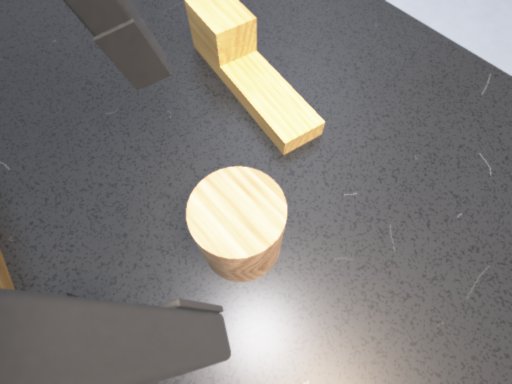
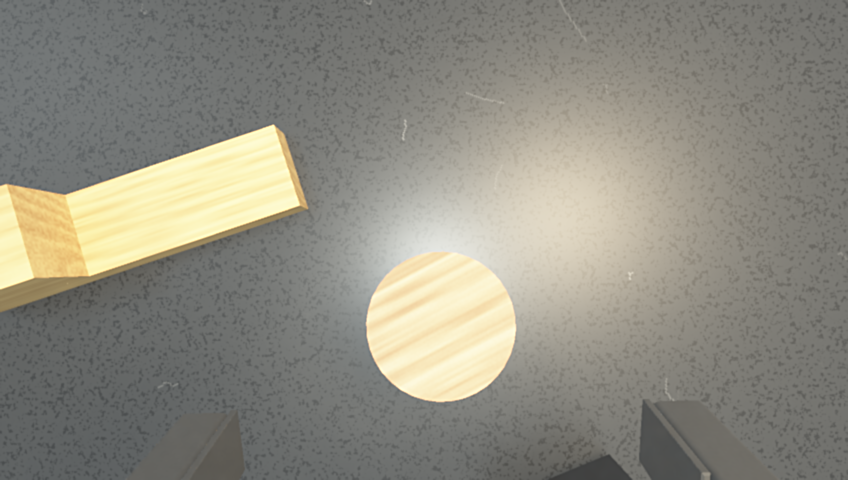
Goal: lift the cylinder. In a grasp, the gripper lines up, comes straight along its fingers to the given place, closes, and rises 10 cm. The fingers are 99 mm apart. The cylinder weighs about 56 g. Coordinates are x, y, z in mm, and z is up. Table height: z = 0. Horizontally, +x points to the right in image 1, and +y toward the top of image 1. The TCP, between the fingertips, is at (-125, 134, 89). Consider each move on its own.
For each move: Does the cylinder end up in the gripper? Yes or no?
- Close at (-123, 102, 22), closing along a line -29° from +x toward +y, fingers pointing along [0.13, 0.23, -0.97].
No
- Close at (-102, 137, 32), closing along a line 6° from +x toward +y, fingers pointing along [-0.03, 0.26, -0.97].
Yes
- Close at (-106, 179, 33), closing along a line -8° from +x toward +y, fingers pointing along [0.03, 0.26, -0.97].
No
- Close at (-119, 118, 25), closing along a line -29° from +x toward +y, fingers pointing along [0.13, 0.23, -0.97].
No
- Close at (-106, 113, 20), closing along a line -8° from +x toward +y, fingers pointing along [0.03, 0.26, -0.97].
No
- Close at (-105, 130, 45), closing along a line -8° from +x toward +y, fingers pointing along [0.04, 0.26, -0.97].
Yes
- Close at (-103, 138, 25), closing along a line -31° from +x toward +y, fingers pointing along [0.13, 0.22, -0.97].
Yes
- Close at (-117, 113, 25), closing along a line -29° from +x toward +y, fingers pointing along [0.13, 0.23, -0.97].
No
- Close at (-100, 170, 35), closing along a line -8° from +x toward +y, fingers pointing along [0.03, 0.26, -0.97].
No
